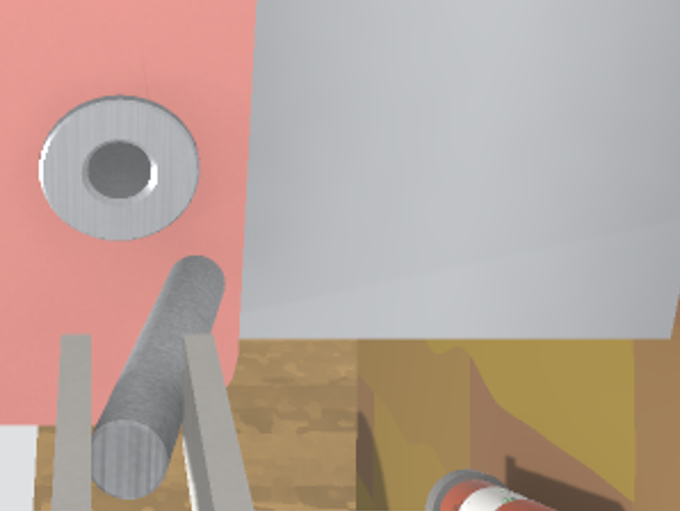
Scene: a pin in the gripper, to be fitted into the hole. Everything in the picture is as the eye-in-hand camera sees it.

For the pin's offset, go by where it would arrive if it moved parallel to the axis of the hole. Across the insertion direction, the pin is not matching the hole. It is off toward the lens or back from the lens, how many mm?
Back from the lens, 14.9 mm.
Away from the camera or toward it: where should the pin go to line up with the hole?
Toward it
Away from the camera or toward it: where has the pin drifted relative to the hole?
Away from it
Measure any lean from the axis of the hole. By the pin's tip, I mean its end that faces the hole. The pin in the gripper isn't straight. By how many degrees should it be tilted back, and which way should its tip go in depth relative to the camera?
19°, tip toward the camera
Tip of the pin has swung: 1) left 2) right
2
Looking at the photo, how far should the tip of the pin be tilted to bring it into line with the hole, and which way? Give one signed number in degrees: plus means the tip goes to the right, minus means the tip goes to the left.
-8°
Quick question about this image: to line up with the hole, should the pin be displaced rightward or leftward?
It should be displaced leftward.
